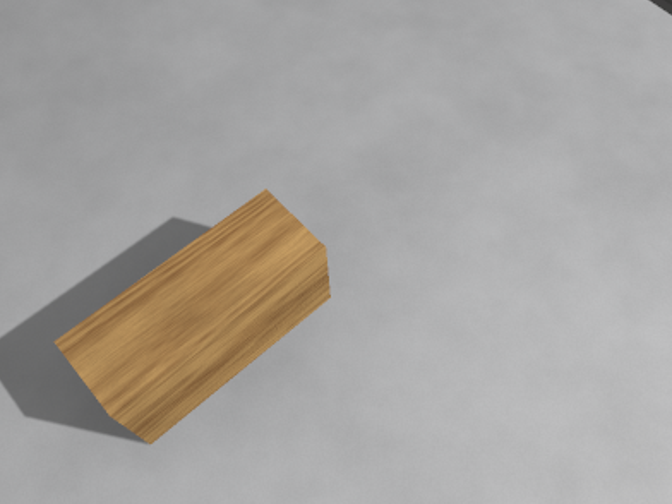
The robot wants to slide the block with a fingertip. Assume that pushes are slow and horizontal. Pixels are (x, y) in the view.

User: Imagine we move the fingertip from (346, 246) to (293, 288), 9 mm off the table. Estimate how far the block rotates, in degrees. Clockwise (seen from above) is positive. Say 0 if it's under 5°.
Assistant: 0
